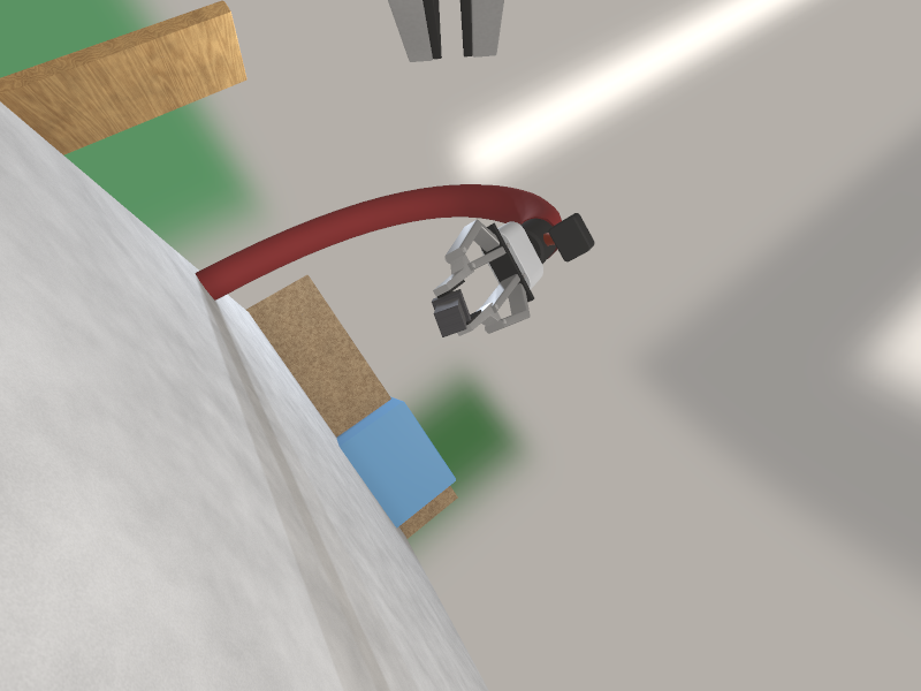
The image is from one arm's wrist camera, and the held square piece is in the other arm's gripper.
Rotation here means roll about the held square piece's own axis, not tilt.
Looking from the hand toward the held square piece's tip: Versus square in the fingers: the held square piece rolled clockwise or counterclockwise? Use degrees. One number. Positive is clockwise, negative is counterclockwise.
-10

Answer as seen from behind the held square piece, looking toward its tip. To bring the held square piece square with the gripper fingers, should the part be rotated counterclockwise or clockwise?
clockwise

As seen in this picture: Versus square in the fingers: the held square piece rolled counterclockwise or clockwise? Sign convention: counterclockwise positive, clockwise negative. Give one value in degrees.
-10
